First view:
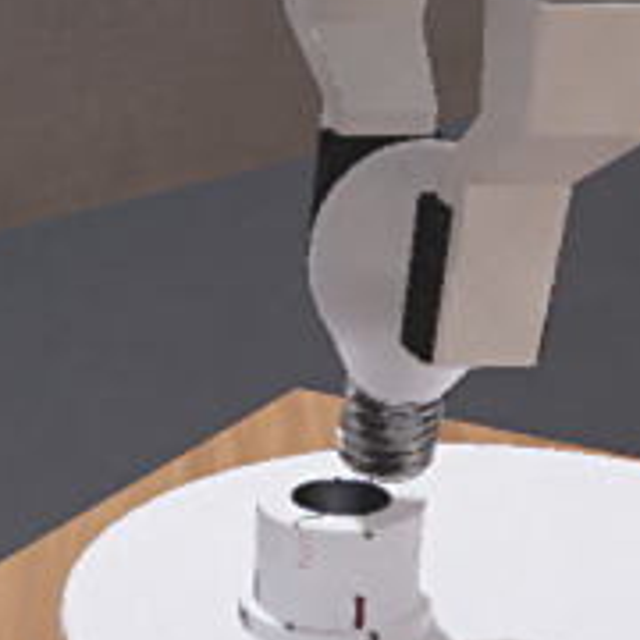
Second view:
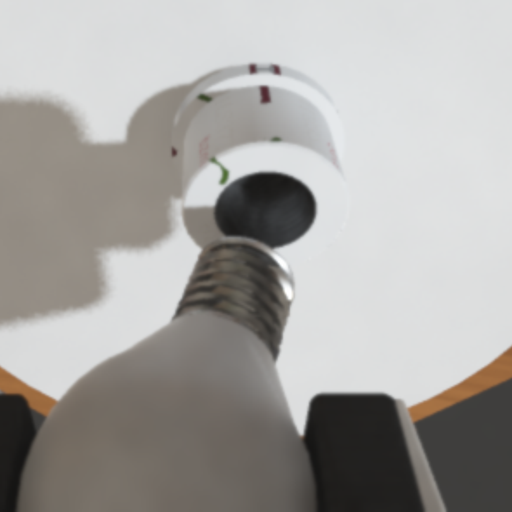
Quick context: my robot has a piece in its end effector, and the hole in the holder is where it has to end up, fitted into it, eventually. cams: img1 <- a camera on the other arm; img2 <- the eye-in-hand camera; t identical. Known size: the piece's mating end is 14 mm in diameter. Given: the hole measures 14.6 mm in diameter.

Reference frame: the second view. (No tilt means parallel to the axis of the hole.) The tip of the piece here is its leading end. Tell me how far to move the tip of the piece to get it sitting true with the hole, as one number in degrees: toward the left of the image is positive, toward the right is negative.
17.2°
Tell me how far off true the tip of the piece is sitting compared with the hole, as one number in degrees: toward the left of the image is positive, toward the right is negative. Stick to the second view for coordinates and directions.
-17.2°
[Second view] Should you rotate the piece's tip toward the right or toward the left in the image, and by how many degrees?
Toward the left, 17.2°
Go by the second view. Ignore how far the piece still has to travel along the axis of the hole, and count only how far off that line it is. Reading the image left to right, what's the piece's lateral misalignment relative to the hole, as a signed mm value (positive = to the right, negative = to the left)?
-3.5 mm
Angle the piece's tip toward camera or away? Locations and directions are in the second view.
toward
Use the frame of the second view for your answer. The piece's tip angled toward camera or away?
away
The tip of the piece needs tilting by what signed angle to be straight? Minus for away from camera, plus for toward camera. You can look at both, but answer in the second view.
+3.6°
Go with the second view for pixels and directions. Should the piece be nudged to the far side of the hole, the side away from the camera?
No
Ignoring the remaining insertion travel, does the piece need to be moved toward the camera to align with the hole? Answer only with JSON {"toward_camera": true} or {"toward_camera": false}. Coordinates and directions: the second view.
{"toward_camera": true}
